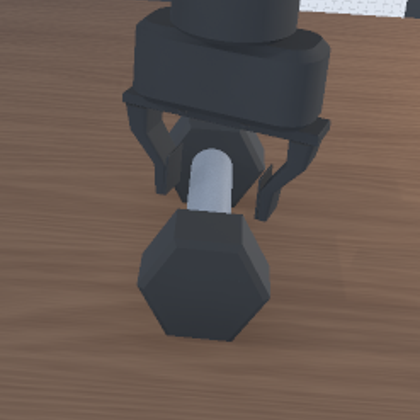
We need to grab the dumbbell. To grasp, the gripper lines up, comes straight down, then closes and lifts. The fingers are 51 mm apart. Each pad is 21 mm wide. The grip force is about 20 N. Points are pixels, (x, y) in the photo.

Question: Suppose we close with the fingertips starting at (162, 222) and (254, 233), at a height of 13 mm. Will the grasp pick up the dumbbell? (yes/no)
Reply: yes
